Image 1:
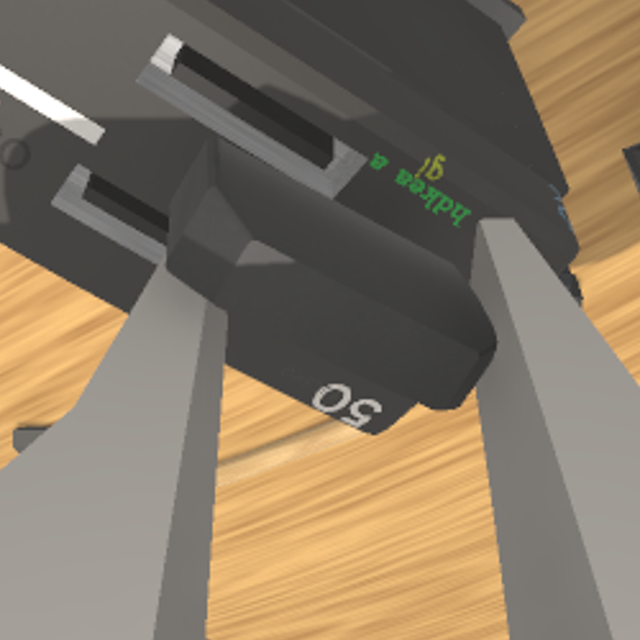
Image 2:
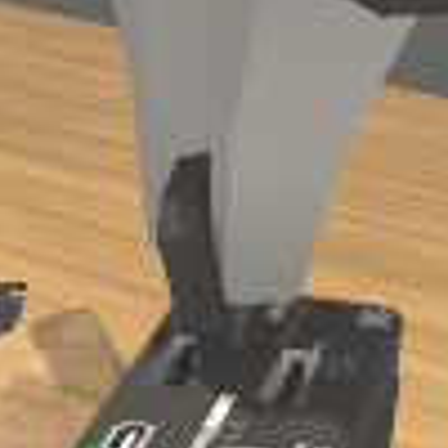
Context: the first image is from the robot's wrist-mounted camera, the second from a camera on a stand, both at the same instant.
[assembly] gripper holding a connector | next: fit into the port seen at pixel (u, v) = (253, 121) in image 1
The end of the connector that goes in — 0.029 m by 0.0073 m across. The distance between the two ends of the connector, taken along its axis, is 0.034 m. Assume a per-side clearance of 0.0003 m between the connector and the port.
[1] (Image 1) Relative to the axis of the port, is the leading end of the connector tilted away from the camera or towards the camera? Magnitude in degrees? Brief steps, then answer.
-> Leading end at [311, 219]
30 mm back along its center line: [345, 315]
If it were straight, that would be at [312, 388]
The difference has a component of 63.4 px towards the camera
At about 7.08 px/mm, that's 63.4 / 7.08 = 9.0 mm
Its back end leans asin(9.0 / 30) = 17° that way, so its leading end points away from the camera
So: 17 degrees away
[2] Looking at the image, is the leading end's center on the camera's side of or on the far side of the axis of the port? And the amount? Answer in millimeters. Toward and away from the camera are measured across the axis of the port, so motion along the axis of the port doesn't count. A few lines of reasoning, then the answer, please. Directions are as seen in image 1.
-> Image 1: leading end at [311, 219], port at [253, 121]
Image 2: leading end at [226, 331], port at [178, 359]
Let g be the gap along the axis, d the offset away from image 1's camera, and s the offset to the right in image 1
s ≈ 7.7 mm
In image 1 it looks 11.9 mm out along the axis: 0.5 g + 0.86 d - 0.06 s = 11.9
In image 2 it looks 6.3 mm out along the axis: 0.94 g + 0.13 d + 0.33 s = 6.3
Solving: g = 2.2 mm, d = 13.1 mm
So: 13.1 mm to the far side
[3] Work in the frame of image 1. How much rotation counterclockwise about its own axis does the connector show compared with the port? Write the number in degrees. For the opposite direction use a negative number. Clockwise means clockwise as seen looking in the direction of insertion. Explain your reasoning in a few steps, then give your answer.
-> Across its leading end, its midline runs from [296, 243] to [325, 196]
Matched to the port, that would run from [295, 242] to [327, 197]
So it's rolled about 4° counterclockwise
So: +4
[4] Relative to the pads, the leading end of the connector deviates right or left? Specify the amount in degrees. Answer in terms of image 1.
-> 6 degrees left
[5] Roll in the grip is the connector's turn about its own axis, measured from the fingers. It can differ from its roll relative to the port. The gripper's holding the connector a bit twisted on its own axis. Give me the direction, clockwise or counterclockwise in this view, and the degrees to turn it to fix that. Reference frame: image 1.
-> Counterclockwise, 31°
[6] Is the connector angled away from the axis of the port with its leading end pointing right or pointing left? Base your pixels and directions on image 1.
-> Left
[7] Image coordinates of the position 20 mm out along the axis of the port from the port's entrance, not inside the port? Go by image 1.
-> [244, 216]
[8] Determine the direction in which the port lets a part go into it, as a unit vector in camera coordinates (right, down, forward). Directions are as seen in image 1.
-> [0.00, -0.46, 0.89]
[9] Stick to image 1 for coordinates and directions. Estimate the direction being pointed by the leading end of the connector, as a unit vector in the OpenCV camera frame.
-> [-0.11, -0.17, 0.98]
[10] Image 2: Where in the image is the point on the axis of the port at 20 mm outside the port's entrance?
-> [187, 263]
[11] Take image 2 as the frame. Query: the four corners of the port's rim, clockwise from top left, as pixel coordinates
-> [175, 332], [213, 338], [182, 387], [142, 382]
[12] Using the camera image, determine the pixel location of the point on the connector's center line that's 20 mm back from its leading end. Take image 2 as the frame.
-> [203, 240]
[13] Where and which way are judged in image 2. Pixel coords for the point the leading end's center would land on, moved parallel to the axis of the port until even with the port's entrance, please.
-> [225, 341]
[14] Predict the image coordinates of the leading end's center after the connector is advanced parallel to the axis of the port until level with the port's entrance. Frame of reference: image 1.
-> [311, 210]
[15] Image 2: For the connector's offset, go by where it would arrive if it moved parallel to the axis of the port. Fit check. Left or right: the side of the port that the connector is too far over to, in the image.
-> Right
